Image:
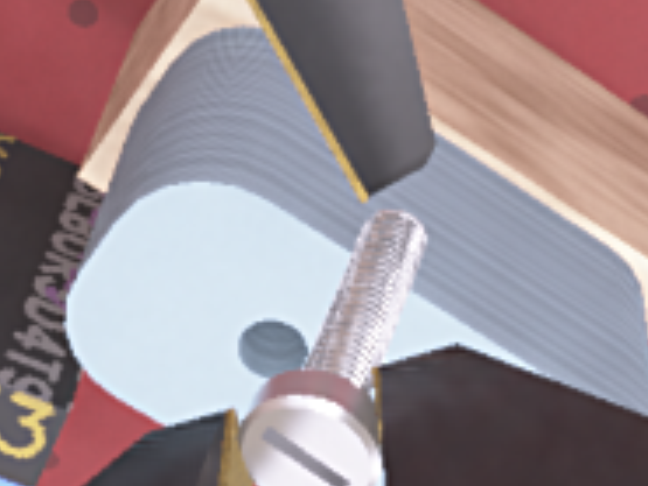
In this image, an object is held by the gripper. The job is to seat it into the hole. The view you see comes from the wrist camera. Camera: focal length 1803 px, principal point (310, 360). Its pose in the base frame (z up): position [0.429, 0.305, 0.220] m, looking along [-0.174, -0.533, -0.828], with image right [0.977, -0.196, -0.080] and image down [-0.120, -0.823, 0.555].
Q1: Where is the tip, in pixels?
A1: (395, 235)
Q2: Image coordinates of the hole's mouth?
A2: (272, 349)
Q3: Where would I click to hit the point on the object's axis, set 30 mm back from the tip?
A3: (316, 434)
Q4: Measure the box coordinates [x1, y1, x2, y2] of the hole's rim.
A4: [237, 320, 307, 378]
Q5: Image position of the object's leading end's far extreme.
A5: (391, 261)
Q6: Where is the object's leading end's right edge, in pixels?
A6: (426, 242)
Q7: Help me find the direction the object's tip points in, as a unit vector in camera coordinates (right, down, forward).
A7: [0.24, -0.57, 0.78]
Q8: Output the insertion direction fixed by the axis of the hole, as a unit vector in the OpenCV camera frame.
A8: [0.08, -0.55, 0.83]
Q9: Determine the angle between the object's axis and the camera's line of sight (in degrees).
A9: 34 degrees
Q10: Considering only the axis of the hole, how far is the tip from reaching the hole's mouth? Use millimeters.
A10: 1 mm
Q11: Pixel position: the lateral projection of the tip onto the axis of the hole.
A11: (272, 353)
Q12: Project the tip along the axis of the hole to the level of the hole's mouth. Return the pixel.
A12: (395, 231)
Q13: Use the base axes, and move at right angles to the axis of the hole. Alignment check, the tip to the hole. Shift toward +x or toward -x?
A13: -x
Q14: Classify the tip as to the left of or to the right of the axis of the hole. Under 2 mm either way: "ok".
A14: Right
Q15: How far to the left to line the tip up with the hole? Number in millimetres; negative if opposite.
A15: 10
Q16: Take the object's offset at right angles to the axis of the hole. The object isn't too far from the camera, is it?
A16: No, it isn't.
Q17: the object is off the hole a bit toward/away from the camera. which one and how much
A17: toward, 15 mm
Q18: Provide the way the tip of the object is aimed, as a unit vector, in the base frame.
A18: [0.17, 0.01, -0.99]
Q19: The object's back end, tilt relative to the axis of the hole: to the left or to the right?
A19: Left
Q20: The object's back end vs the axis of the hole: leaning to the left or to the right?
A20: Left
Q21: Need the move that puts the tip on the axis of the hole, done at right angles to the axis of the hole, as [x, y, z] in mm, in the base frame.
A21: [-13.9, -11.0, 0.0]
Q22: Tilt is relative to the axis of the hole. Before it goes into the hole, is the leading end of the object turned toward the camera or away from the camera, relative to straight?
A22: toward
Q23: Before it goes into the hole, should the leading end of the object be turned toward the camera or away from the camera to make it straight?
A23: away
